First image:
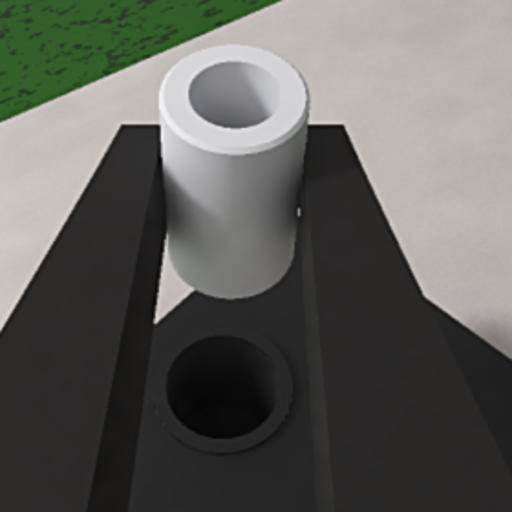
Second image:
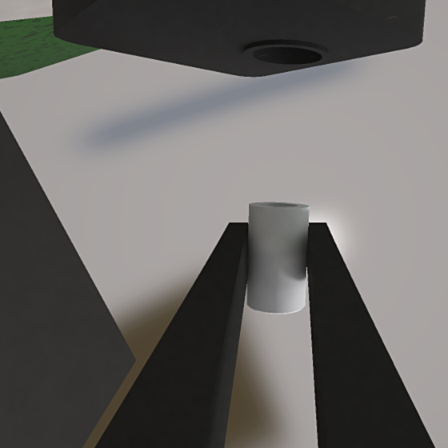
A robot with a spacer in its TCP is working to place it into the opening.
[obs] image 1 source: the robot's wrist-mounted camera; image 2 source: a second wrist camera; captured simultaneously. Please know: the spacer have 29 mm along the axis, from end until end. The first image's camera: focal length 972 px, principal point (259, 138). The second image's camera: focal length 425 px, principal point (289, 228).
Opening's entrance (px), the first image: (222, 385)
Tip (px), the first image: (231, 244)
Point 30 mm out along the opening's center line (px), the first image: (224, 282)
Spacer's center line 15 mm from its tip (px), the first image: (232, 172)
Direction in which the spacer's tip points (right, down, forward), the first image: [-0.04, 0.66, 0.75]
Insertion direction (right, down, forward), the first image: [-0.04, 0.67, 0.75]
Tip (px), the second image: (279, 205)
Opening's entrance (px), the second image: (287, 56)
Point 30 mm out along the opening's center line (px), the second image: (283, 172)
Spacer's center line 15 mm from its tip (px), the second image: (277, 258)
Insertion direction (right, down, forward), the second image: [0.04, -0.99, -0.15]
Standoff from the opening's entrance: 39 mm
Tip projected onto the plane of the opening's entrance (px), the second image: (284, 56)
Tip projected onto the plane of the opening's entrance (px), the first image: (227, 385)
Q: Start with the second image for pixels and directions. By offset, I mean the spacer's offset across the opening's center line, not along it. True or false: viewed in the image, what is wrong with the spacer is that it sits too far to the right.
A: False
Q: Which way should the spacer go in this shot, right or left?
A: It should go right.
